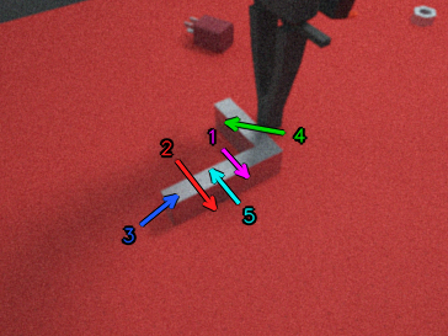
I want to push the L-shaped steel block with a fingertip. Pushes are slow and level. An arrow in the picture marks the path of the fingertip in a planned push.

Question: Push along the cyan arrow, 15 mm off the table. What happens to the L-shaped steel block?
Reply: It slides, and turns clockwise by about 20° (seen from above).
